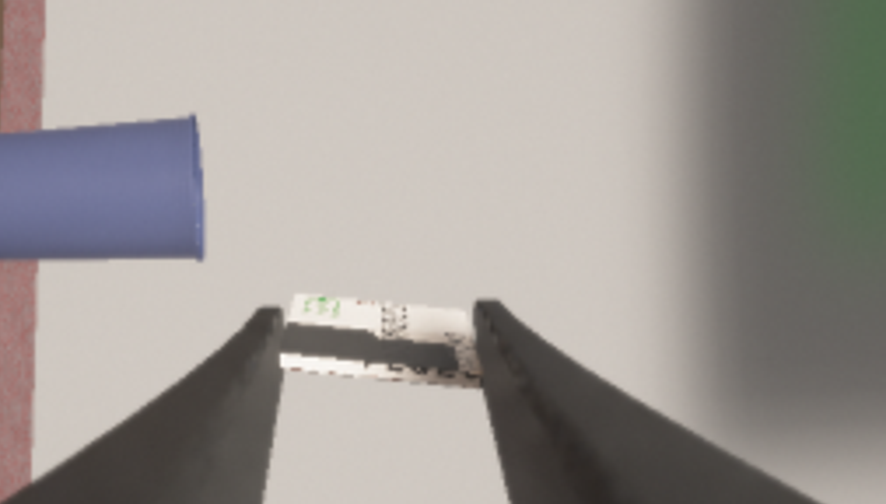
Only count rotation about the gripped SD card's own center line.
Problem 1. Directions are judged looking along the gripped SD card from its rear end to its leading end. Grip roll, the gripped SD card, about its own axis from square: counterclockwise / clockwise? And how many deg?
8° clockwise
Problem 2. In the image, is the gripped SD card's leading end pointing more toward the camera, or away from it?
away
